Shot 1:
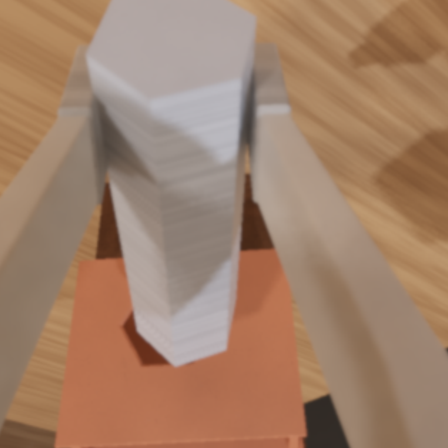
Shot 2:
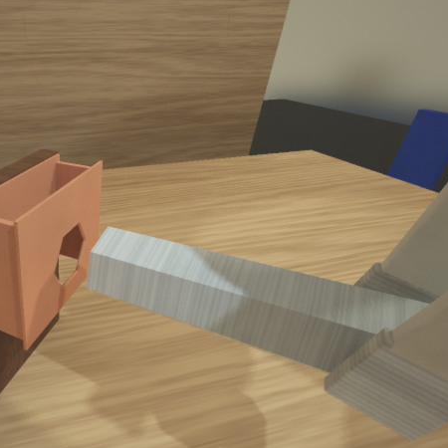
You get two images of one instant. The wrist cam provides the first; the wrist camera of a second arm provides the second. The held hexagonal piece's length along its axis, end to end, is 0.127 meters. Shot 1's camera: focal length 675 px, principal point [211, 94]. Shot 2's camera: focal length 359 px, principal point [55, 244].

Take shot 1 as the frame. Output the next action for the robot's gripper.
Tilt the held hexagonal piece's tail end 4 degrees to the left and 4 degrees further from the camera, pivoting on its tip. Roll it 17 degrees clockwise, as seen from its tail end. Shift the held hexagonal piece 6.8 mm to the left and 10.8 mm further from the camera. Then push it straight in.
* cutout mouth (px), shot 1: [168, 321]
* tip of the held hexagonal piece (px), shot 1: [187, 316]
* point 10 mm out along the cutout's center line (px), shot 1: [164, 308]
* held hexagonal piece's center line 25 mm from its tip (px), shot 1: [185, 281]
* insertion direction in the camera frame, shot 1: [0.08, 0.70, 0.71]
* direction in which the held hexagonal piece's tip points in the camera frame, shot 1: [-0.01, 0.67, 0.74]
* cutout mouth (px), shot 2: [71, 255]
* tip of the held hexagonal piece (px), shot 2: [103, 261]
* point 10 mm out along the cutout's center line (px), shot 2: [88, 260]
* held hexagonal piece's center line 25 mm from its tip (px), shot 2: [155, 276]
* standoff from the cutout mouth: 21.5 mm
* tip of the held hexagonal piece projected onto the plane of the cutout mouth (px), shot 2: [63, 249]
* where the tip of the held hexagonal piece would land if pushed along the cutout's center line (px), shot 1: [193, 344]

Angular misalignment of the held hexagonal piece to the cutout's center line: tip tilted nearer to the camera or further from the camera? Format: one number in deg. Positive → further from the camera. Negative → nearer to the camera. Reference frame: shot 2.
+5
